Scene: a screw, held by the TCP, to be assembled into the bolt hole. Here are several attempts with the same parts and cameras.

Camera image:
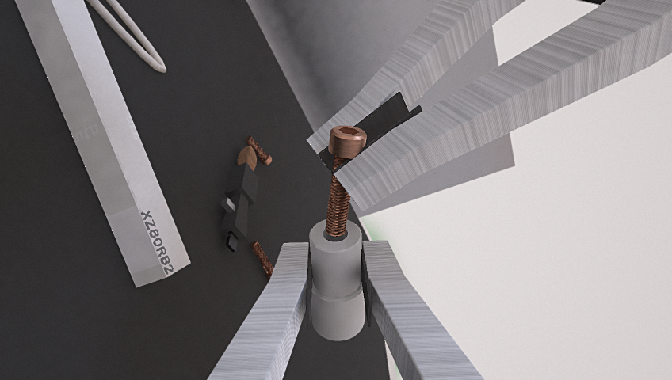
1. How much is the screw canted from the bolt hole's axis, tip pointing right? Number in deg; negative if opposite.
-8
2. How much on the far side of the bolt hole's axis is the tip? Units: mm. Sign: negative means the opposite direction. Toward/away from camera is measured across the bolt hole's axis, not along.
+0.3
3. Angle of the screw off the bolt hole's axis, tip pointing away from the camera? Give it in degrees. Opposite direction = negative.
-6
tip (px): (335, 231)
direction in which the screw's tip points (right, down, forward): [-0.12, 0.88, 0.47]
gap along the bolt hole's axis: 0.6 mm

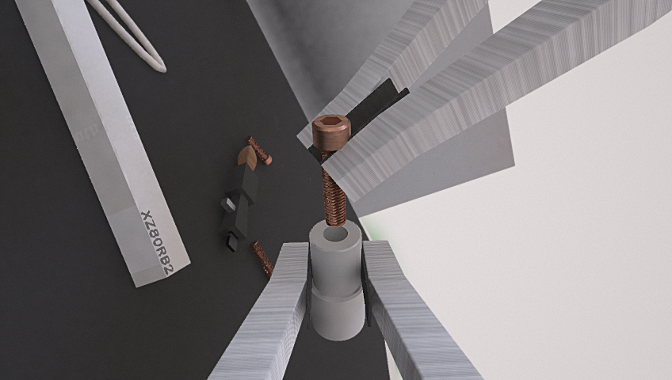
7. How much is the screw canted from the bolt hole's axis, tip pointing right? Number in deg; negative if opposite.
+1
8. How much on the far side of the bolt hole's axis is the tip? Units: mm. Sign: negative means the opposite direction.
+0.1
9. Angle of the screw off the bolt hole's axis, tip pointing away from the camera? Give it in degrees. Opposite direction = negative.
0
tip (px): (335, 221)
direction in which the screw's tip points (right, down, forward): [0.04, 0.83, 0.56]
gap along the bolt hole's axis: 4.4 mm

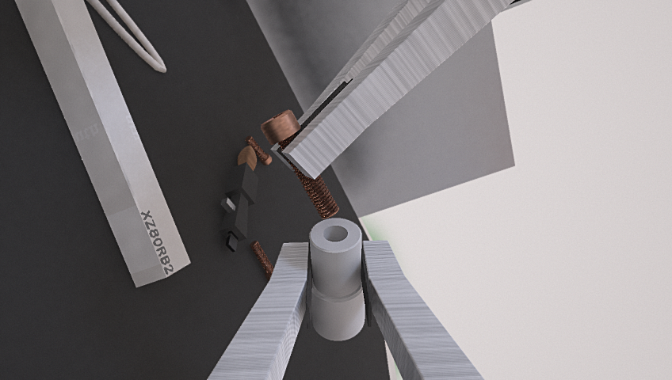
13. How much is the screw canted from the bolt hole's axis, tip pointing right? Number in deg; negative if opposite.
+26
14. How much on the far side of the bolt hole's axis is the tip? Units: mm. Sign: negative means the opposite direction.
+1.6
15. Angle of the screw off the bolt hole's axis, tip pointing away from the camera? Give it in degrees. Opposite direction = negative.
-15
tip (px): (330, 213)
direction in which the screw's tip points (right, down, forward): [0.47, 0.83, 0.30]
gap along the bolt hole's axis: 6.2 mm

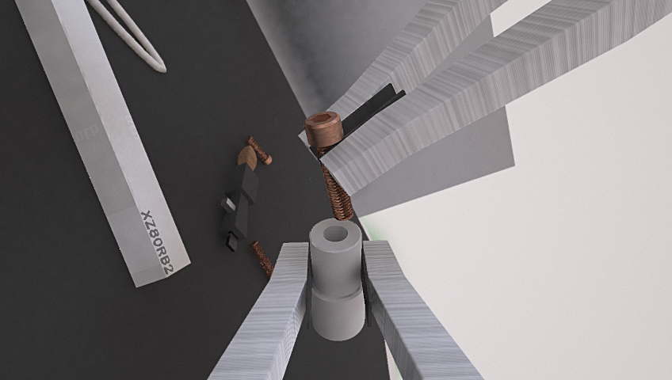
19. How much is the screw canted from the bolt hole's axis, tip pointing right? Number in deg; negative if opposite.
+10
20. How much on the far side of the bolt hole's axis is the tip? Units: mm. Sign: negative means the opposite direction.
+3.3
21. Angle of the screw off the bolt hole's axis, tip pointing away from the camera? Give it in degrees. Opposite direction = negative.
-1
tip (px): (343, 215)
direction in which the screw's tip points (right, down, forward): [0.19, 0.82, 0.54]
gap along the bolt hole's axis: 4.1 mm

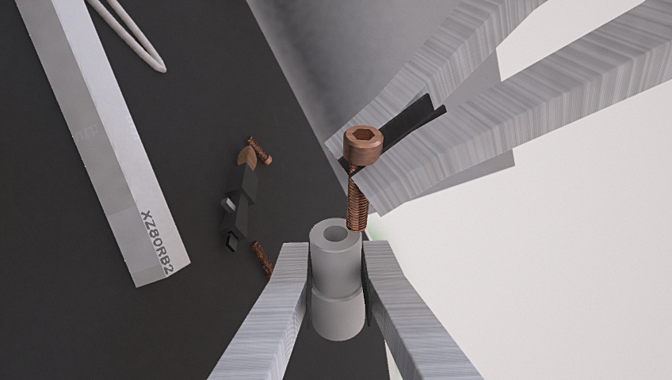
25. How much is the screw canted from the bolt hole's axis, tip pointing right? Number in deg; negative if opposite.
-3
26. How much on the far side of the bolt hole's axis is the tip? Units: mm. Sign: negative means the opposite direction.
-0.3
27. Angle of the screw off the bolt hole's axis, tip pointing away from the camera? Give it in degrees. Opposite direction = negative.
+8
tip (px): (356, 225)
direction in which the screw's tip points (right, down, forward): [-0.02, 0.75, 0.66]
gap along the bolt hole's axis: 3.2 mm

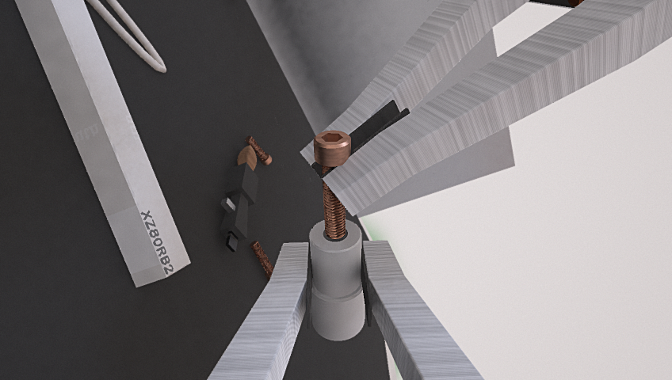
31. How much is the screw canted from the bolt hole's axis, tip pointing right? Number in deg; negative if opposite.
0
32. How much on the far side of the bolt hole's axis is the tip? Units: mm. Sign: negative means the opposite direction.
0.0
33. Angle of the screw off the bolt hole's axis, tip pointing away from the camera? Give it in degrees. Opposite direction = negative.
0
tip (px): (335, 233)
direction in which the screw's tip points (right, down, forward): [0.03, 0.83, 0.56]
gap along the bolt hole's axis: 0.2 mm

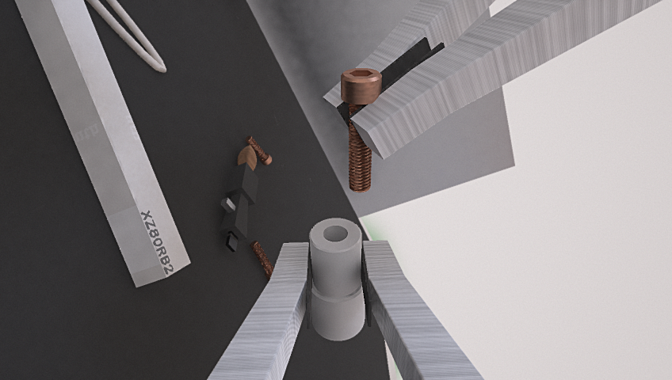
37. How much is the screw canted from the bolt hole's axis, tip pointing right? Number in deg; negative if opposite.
0
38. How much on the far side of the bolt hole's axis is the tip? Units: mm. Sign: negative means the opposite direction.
+1.2
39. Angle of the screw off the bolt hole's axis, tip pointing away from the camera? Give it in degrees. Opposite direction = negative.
0
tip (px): (359, 186)
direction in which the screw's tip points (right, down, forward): [0.03, 0.83, 0.56]
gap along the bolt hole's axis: 15.3 mm

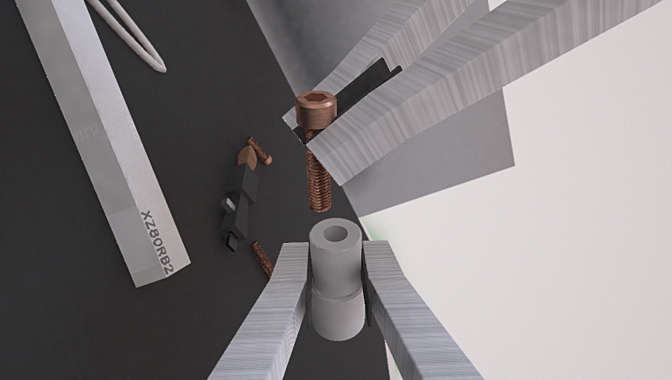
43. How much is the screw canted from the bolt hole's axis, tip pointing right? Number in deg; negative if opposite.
-1
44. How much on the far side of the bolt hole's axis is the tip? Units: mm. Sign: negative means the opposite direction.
-1.6
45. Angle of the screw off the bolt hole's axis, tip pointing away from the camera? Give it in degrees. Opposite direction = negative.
+2
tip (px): (320, 205)
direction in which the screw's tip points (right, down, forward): [0.01, 0.81, 0.59]
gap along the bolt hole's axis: 11.4 mm
